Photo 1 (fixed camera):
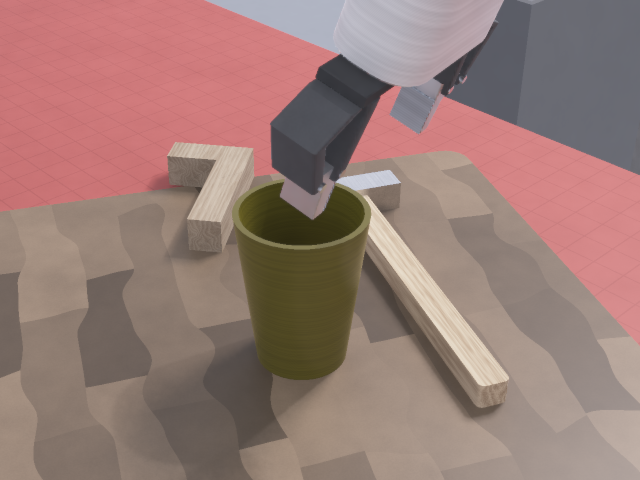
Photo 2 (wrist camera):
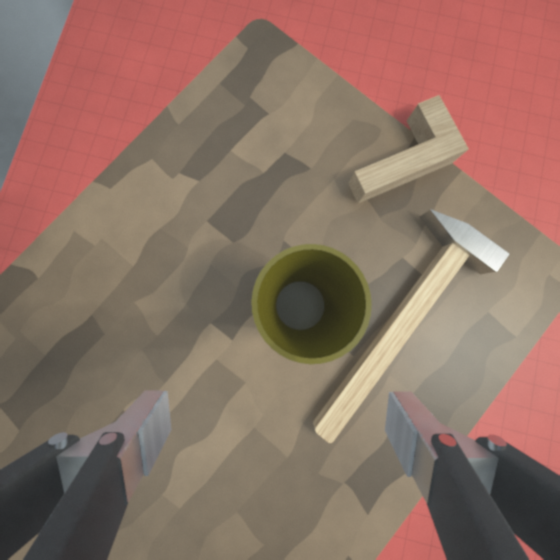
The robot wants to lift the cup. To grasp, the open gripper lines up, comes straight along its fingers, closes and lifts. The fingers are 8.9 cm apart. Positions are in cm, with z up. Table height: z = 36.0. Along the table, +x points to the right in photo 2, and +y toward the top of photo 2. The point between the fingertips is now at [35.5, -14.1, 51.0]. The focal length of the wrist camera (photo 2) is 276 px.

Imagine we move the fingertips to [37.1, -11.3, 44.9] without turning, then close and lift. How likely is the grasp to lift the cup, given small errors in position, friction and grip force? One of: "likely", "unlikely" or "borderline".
likely

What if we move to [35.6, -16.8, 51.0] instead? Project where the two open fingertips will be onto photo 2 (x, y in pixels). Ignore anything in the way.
[169, 480] and [392, 481]

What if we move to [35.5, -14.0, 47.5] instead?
[195, 386] and [361, 387]

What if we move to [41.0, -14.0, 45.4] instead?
[296, 376] and [441, 377]

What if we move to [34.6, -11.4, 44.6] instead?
[196, 331] and [333, 332]

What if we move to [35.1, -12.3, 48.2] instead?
[186, 355] and [357, 356]

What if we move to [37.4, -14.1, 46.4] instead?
[234, 381] and [388, 382]

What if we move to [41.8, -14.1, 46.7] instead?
[312, 382] and [469, 383]
